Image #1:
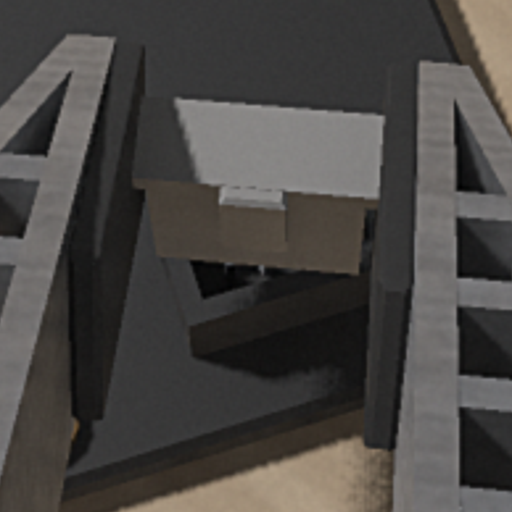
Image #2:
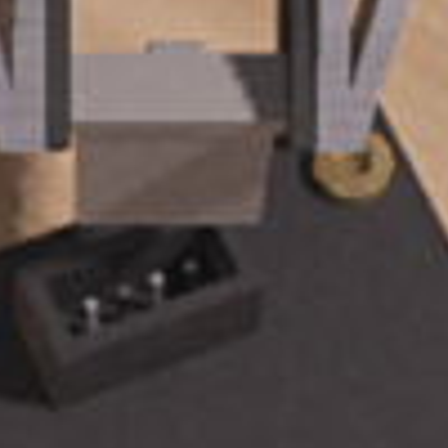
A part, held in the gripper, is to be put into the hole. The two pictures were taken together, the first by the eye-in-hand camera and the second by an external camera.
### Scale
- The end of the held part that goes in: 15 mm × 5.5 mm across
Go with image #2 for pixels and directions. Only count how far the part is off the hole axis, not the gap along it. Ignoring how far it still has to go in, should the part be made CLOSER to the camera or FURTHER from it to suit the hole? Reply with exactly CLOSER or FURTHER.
CLOSER

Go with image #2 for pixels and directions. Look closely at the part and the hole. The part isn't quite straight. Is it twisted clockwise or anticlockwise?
clockwise

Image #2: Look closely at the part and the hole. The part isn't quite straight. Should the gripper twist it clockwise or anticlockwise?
anticlockwise

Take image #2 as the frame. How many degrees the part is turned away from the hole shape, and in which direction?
23° clockwise

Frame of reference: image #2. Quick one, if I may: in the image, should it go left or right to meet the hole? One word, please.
left
